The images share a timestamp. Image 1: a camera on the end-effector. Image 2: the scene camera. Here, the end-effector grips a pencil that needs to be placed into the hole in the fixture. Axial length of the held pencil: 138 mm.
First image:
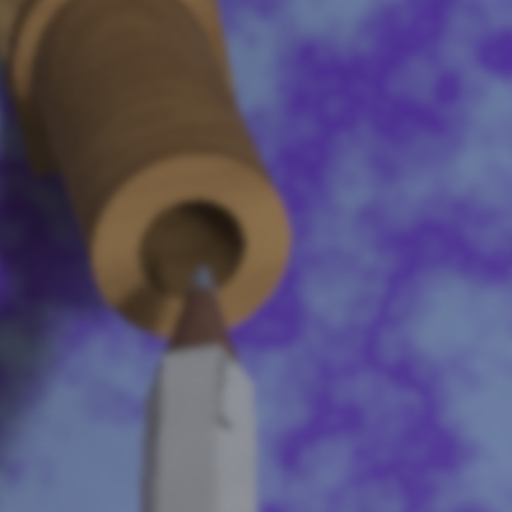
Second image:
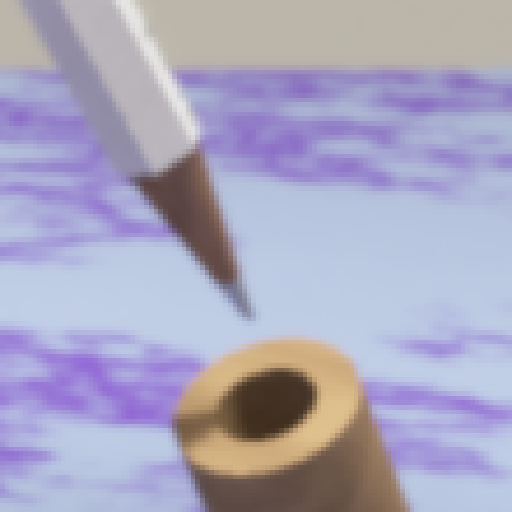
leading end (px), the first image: (202, 271)
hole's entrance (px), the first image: (192, 249)
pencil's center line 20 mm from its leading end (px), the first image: (199, 379)
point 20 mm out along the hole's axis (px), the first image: (231, 351)
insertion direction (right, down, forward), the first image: [-0.18, -0.66, 0.73]
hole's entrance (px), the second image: (266, 404)
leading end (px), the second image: (250, 318)
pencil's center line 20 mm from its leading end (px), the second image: (167, 165)
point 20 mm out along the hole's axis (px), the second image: (210, 262)
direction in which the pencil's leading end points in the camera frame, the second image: [0.49, 0.78, 0.39]
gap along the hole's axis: 9.5 mm
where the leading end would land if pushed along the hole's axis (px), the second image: (277, 385)
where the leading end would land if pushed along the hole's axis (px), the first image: (184, 224)
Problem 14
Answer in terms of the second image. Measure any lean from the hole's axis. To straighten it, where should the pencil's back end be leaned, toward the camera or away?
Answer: It should be leaned toward the camera.
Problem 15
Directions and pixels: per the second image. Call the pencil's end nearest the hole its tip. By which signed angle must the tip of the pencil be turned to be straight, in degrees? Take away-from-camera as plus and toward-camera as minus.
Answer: +9.3°
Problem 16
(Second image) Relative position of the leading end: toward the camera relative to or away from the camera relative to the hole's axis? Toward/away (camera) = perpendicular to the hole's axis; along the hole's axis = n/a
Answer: away
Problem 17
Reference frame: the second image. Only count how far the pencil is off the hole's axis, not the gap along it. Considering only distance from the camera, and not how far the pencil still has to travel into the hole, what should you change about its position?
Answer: Move it closer to the camera
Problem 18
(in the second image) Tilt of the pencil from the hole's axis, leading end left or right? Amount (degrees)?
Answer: 6.4° right
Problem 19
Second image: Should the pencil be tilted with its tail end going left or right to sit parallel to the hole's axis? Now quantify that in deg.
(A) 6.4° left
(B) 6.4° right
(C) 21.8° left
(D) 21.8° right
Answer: B
